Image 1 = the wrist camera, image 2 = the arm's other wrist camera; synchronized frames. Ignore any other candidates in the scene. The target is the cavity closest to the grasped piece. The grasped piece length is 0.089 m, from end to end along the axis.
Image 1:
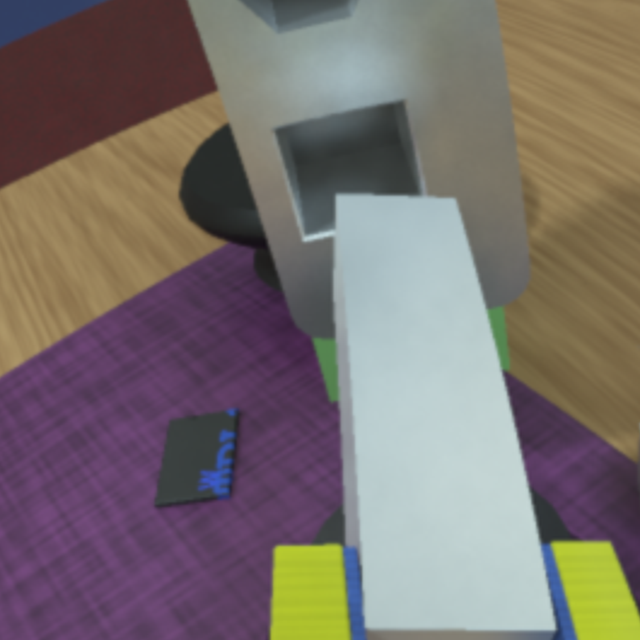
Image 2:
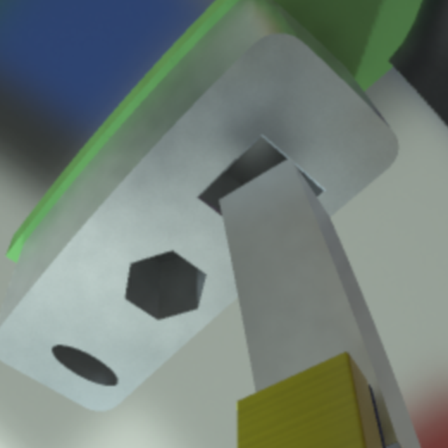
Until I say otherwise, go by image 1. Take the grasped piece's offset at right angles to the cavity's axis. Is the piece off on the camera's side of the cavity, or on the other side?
the other side
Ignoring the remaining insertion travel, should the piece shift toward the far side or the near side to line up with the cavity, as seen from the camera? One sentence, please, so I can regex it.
It should shift toward the near side.
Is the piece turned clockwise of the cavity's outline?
Yes.
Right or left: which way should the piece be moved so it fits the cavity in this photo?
left
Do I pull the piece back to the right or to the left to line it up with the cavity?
left
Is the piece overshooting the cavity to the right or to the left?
right
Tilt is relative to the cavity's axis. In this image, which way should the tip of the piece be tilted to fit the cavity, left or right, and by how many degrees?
Left, 3 degrees
